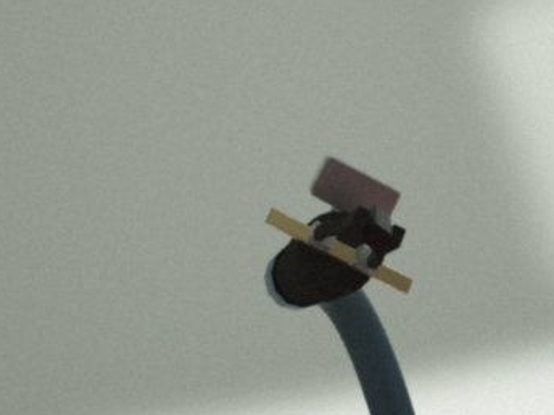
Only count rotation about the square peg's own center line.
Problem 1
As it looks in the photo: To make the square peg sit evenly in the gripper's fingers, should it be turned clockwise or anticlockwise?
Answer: Anticlockwise

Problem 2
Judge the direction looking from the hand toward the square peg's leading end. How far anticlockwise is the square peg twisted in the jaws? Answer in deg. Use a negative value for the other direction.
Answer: +9.7
